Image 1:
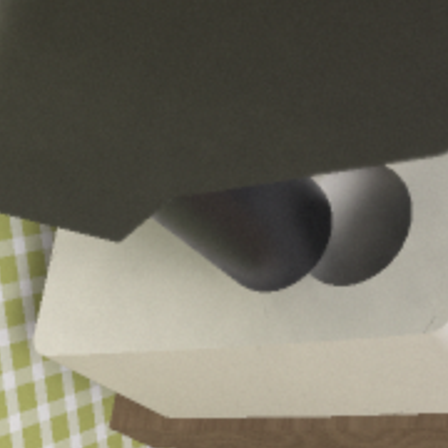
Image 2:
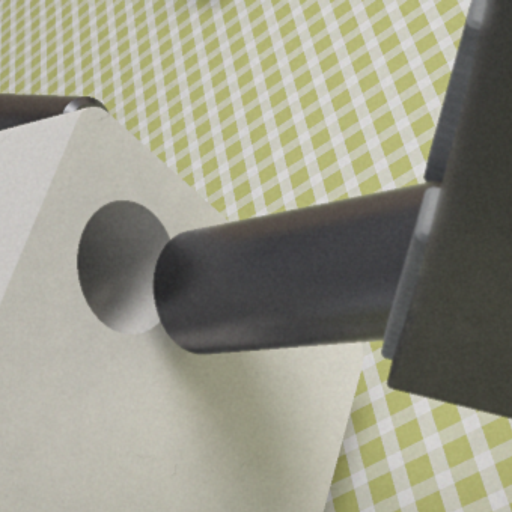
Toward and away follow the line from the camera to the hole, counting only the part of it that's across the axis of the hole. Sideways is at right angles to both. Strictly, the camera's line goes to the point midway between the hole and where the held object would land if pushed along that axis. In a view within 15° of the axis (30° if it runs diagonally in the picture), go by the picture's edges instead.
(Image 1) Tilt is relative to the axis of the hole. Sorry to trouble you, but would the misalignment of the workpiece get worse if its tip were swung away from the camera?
Yes
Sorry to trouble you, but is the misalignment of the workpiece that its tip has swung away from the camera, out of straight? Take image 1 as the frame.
Yes
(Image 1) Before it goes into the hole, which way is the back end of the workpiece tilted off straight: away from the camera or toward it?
The back end is tilted 3° toward the camera.
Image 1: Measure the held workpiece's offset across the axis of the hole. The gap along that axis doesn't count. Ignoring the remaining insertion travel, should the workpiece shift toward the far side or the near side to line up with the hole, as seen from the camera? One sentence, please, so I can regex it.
It should shift toward the near side.
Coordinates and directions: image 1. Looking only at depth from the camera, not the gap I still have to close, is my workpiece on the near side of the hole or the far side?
It's on the far side.
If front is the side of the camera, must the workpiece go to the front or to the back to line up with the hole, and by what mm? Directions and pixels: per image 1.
To the front, 7.2 mm.
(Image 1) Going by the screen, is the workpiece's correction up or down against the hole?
The correction is up on the screen.
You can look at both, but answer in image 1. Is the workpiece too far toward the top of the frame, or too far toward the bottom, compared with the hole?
Too far toward the bottom
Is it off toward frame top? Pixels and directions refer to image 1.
No
